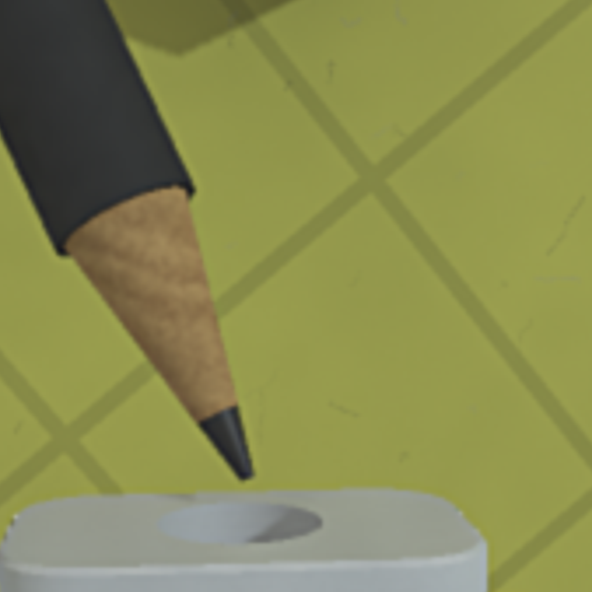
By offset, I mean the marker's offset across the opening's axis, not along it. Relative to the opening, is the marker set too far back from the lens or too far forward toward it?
Too far back from the lens, 5 mm.
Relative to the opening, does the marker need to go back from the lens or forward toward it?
Forward toward the lens, 5 mm.
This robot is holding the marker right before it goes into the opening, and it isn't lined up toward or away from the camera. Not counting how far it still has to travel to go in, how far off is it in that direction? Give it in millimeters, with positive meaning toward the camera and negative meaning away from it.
-5 mm
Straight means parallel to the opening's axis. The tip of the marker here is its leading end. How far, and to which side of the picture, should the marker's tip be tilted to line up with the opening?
25° to the left
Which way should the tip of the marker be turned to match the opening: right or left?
Left
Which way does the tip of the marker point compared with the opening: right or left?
Right
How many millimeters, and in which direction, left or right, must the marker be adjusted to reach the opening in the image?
1 mm, left
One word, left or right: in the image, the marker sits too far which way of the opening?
right
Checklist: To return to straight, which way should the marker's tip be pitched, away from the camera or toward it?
The tip should be pitched 15° away from the camera.
